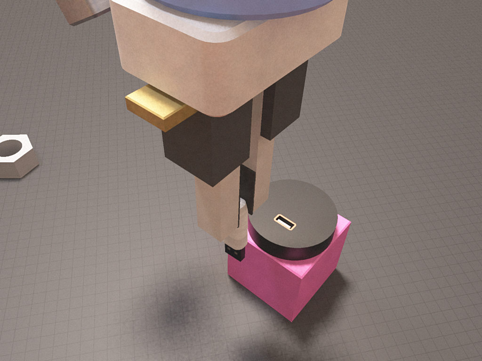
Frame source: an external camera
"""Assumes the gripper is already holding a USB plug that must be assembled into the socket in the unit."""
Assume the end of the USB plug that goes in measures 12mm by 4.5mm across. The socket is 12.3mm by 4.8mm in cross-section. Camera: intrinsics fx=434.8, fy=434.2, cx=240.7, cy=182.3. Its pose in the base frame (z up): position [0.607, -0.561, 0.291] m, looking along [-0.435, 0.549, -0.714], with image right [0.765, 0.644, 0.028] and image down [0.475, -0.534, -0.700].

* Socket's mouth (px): [284, 222]
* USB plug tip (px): [234, 254]
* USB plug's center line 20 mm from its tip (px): [234, 231]
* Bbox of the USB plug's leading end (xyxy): [224, 247, 245, 262]
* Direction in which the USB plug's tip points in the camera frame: [0.00, 0.75, 0.66]
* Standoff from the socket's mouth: 6 mm
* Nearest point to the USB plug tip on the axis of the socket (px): [285, 216]
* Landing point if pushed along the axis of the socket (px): [234, 260]

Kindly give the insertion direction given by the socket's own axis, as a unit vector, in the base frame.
[0.00, 0.00, -1.00]

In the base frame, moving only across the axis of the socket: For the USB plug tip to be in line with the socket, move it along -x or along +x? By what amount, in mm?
+x, 5 mm

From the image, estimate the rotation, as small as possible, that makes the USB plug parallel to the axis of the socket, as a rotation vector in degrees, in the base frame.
[2, 4, 0]

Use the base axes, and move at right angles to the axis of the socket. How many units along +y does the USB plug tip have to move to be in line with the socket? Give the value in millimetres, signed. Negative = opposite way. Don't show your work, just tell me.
+44

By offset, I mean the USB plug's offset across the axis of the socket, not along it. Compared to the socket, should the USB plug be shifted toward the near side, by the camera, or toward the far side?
Toward the far side, 34 mm.

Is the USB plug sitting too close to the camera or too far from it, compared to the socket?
Too close
